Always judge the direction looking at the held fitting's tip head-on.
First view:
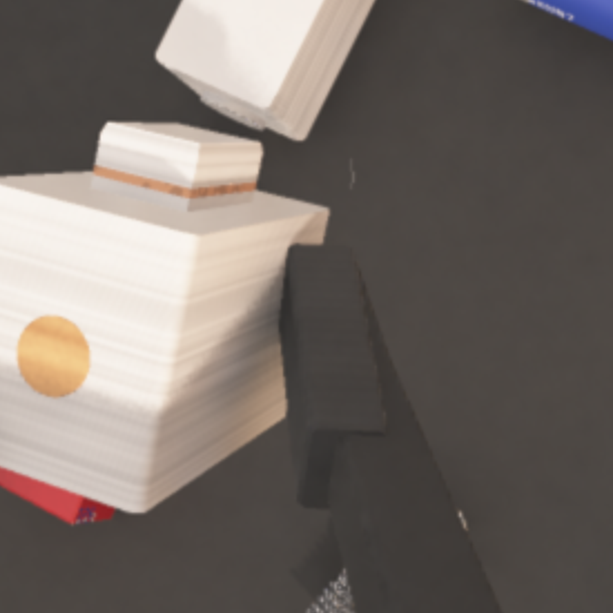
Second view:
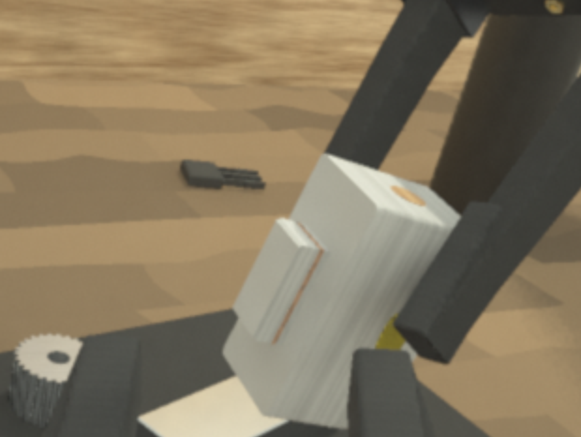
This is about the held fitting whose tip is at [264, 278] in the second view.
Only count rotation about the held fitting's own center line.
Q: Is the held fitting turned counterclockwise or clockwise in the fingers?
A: clockwise
